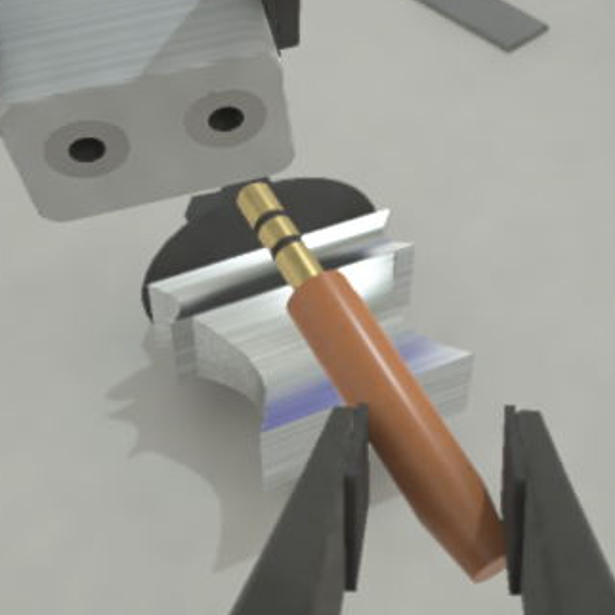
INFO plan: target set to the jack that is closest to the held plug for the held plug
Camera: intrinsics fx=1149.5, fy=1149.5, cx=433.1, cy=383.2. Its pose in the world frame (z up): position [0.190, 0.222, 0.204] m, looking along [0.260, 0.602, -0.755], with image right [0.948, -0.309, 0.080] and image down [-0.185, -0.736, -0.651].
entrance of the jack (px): (226, 119)
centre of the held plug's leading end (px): (250, 192)
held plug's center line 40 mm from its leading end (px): (460, 515)
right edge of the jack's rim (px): (243, 114)
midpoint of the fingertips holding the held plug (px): (435, 455)
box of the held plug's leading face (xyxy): [239, 183, 261, 201]
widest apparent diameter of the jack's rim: 36 px
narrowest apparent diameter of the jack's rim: 25 px
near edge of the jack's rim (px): (222, 106)
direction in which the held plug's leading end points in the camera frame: [-0.51, -0.76, 0.40]
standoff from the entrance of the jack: 0.0117 m
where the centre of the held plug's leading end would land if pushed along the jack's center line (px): (226, 106)
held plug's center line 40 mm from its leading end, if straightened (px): (353, 557)

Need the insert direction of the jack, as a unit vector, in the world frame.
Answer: [0.00, 0.98, 0.19]

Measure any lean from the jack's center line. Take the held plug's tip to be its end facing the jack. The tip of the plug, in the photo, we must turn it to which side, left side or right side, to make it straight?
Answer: right

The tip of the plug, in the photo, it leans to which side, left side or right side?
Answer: left

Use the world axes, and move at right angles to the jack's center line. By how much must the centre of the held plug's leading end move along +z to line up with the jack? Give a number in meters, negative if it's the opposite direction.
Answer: -0.0019

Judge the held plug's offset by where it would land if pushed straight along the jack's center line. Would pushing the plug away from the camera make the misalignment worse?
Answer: No

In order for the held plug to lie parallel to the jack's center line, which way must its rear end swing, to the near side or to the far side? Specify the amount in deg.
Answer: near side, 1°

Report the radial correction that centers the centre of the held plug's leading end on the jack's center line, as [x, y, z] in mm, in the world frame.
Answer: [-0.1, 0.4, -1.9]
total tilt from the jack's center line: 14°
